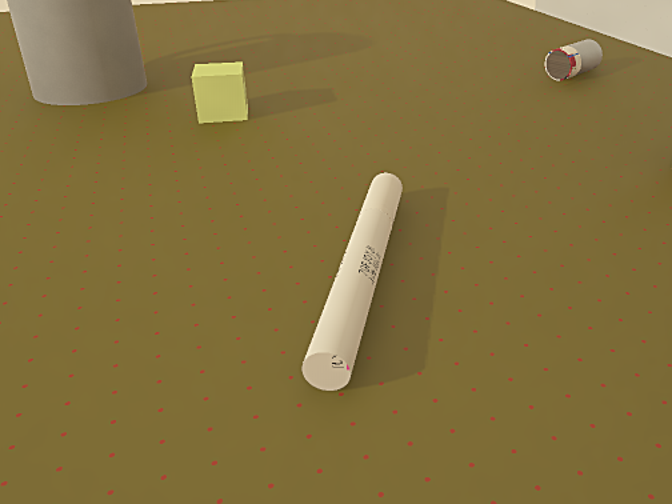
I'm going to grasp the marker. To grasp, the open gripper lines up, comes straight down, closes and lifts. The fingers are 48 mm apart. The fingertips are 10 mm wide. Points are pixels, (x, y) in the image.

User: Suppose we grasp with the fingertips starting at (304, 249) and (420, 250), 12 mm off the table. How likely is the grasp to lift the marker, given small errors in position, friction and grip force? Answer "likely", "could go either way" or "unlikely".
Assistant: could go either way
